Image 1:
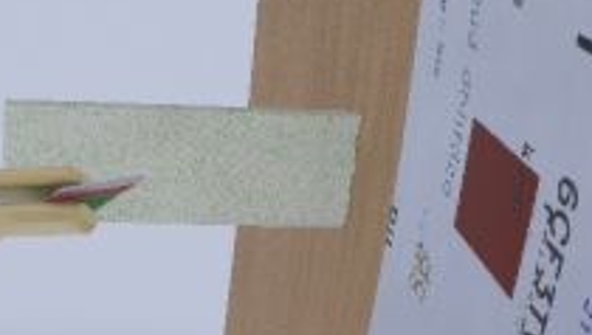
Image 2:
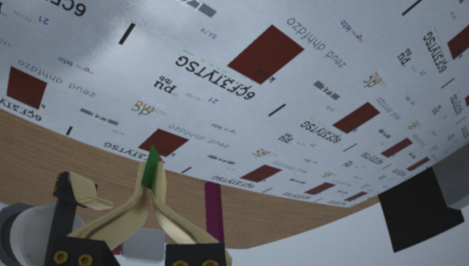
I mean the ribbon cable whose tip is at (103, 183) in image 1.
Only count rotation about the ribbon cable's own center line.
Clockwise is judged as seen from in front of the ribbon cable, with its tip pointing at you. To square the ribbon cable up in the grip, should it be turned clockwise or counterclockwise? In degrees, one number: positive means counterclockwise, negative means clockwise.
-14.1

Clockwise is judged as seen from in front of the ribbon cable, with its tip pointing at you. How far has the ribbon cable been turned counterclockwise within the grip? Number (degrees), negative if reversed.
14.1
